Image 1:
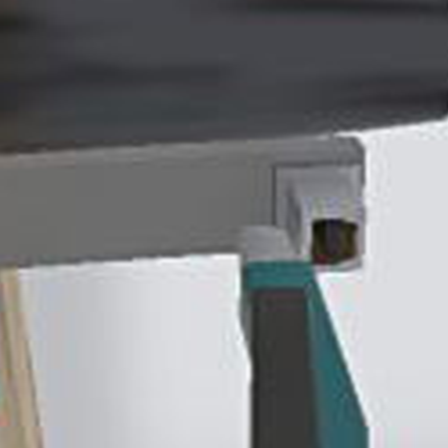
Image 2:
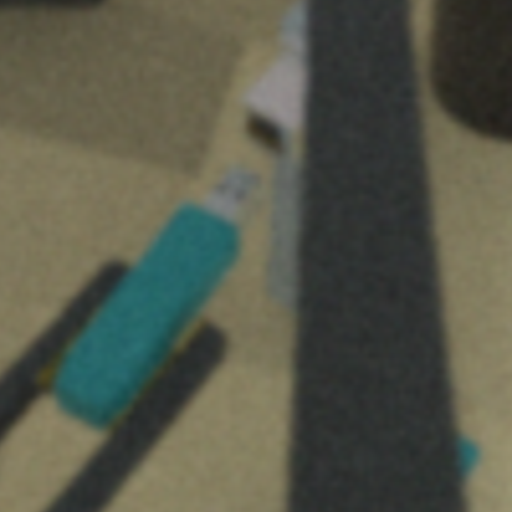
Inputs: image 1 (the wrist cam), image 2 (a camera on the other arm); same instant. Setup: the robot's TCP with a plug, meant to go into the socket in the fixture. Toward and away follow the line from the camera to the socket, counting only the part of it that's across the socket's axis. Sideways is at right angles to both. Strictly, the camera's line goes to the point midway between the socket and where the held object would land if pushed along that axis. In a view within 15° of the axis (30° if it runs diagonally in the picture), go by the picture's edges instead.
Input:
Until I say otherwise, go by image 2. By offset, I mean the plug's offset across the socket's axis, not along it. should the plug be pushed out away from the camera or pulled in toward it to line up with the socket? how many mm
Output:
pulled in toward the camera, 11.7 mm

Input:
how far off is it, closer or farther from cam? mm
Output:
farther, 11.7 mm

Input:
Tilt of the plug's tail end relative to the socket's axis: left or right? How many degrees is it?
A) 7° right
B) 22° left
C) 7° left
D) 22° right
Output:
A

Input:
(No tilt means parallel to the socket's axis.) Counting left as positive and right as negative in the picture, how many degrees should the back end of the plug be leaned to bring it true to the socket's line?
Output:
7°

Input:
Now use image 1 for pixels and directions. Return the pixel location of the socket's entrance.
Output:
[333, 241]

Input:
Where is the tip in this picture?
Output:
[261, 246]

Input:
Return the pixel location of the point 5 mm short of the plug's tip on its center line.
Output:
[267, 264]

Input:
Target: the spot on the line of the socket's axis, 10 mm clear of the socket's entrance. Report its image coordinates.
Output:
[348, 270]

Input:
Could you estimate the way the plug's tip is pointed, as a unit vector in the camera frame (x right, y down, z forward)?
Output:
[-0.13, -0.64, 0.76]

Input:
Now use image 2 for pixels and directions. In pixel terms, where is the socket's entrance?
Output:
[265, 133]

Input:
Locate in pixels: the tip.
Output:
[247, 181]

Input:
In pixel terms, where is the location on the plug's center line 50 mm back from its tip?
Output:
[90, 392]

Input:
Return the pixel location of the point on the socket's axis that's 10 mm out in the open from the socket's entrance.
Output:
[229, 169]

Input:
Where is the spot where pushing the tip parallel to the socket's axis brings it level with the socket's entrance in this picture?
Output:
[257, 171]

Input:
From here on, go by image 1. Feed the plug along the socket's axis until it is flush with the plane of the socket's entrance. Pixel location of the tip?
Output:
[258, 238]

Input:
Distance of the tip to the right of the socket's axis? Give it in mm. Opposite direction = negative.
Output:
-10.7
